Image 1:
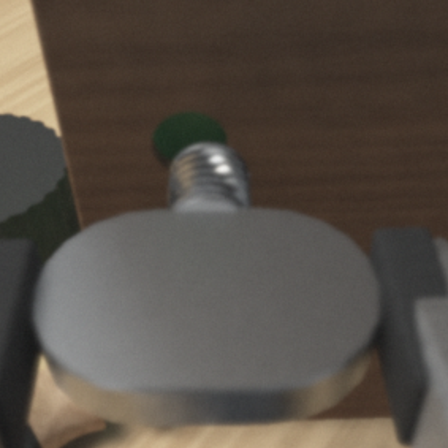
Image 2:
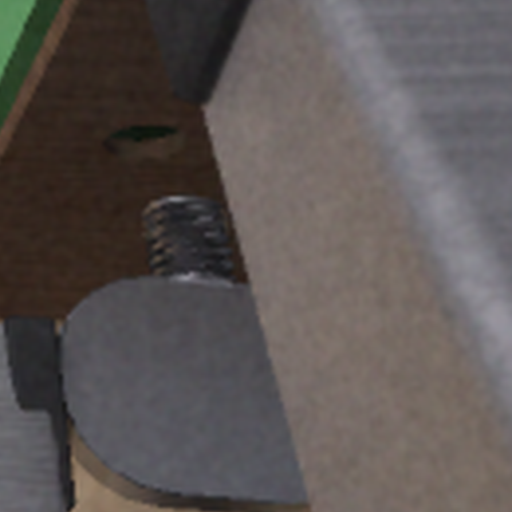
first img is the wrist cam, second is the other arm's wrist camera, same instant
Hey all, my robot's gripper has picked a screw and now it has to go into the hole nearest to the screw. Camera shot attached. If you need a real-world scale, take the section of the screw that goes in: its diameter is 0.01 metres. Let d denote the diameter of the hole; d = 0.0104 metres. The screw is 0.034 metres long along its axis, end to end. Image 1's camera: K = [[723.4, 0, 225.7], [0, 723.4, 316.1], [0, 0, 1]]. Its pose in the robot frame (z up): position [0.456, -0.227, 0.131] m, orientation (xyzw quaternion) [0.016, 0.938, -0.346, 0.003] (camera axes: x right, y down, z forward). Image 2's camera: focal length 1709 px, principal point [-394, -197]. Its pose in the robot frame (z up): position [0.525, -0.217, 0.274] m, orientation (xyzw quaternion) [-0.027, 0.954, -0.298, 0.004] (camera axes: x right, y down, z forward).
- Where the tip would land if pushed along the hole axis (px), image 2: [172, 133]
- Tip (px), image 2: [183, 209]
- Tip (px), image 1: [209, 173]
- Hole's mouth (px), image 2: [145, 142]
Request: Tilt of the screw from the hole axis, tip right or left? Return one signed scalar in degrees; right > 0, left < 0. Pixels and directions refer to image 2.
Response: 1
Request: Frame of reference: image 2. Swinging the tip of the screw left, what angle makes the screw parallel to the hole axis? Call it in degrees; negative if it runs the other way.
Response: 1
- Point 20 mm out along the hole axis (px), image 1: [189, 247]
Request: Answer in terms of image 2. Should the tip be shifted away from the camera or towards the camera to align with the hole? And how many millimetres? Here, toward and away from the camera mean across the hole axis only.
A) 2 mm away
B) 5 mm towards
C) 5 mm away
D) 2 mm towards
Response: A
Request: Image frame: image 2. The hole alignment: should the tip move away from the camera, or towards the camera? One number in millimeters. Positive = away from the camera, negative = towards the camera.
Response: 2
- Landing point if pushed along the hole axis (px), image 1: [208, 126]
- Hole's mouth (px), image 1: [190, 144]
